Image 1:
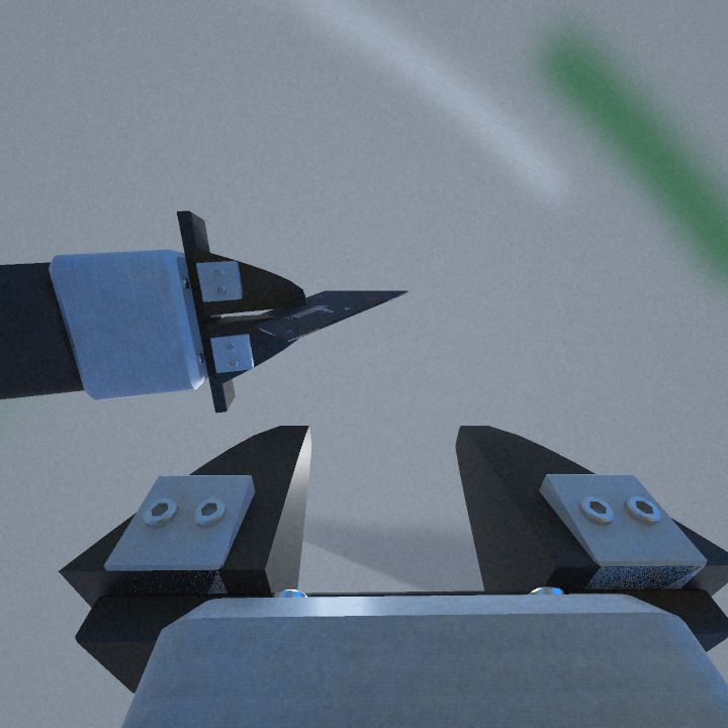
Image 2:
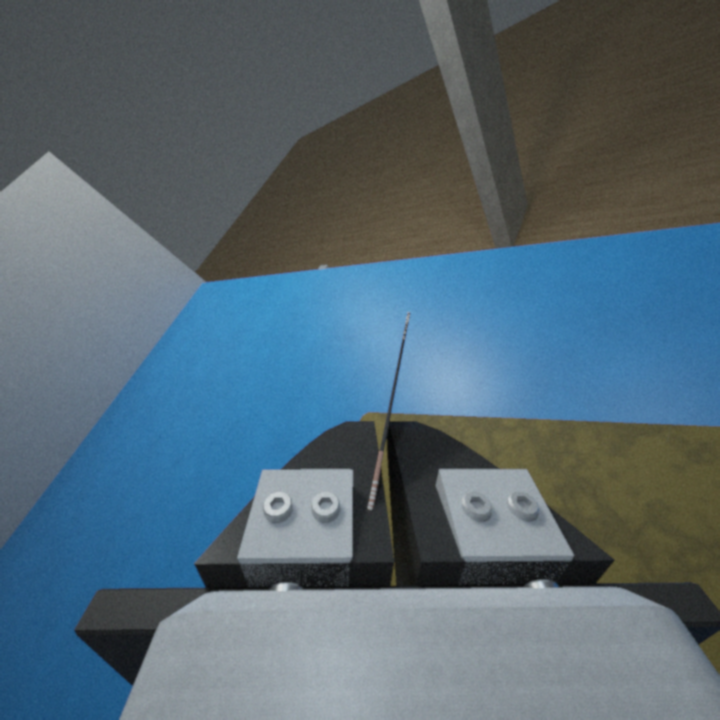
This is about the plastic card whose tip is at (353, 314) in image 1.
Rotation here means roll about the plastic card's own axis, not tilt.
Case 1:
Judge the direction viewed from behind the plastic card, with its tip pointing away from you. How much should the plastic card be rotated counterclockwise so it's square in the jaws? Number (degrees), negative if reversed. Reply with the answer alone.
+14
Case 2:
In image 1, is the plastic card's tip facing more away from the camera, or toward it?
toward
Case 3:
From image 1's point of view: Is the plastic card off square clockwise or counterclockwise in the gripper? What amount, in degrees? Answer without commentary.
counterclockwise, 14 degrees
